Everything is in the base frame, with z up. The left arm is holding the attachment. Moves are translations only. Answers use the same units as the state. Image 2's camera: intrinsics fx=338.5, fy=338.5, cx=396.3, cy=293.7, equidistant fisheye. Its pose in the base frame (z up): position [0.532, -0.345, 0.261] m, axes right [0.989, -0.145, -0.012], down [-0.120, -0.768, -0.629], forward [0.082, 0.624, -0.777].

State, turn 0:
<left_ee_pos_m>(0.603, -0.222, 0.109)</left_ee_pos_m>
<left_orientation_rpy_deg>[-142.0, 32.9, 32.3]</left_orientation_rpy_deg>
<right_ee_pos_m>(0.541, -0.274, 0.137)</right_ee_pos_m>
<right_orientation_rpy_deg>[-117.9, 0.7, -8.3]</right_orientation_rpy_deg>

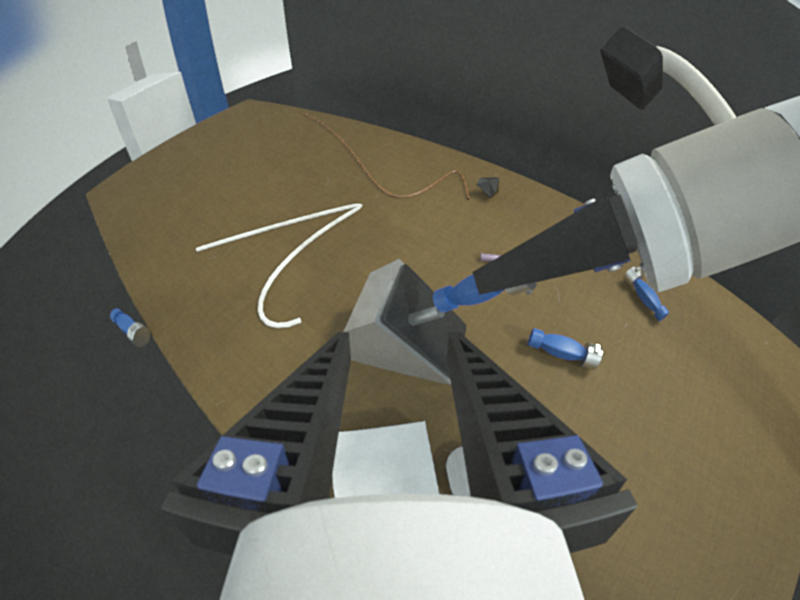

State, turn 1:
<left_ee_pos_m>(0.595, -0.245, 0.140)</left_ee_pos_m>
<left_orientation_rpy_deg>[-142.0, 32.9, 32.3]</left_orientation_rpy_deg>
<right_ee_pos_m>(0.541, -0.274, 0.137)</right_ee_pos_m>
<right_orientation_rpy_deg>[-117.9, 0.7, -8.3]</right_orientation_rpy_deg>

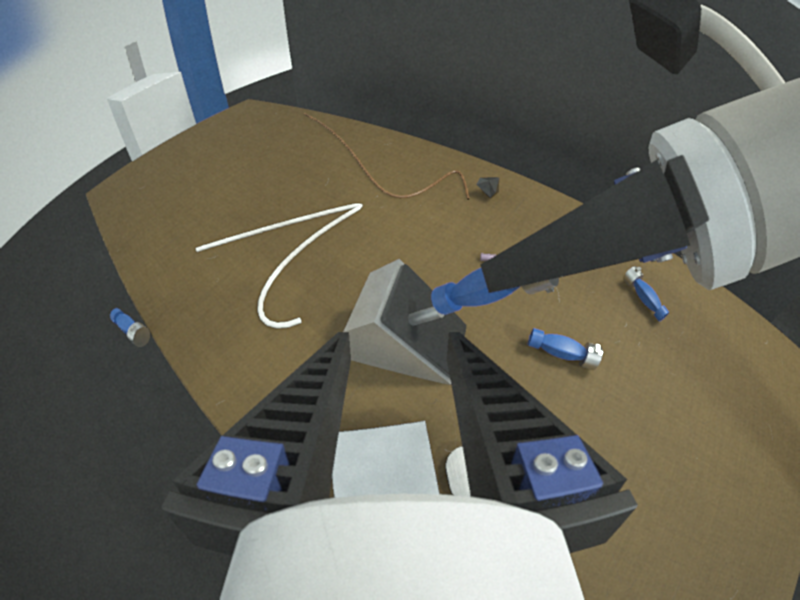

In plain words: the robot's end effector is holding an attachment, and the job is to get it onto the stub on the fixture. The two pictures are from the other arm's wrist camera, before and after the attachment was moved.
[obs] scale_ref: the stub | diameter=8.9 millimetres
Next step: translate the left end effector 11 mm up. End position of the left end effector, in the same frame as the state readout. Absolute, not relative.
(0.595, -0.245, 0.151)
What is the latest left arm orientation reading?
[-142.0, 32.9, 32.3]
